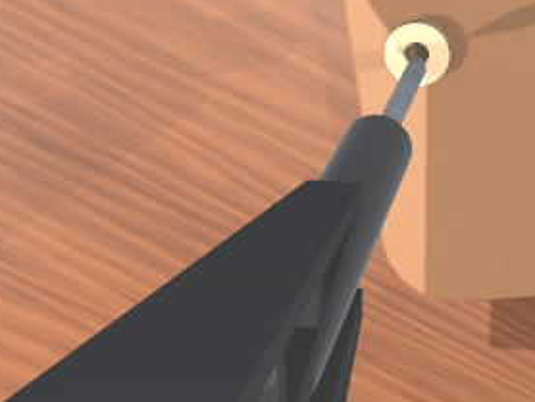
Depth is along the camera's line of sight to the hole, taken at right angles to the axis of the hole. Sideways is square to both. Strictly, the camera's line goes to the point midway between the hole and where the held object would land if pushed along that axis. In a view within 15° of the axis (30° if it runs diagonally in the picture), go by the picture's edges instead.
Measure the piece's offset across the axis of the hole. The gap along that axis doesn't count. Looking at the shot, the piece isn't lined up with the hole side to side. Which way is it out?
Right

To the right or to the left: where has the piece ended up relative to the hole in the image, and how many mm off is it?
To the right, 0.9 mm

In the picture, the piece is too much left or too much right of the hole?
Too much right
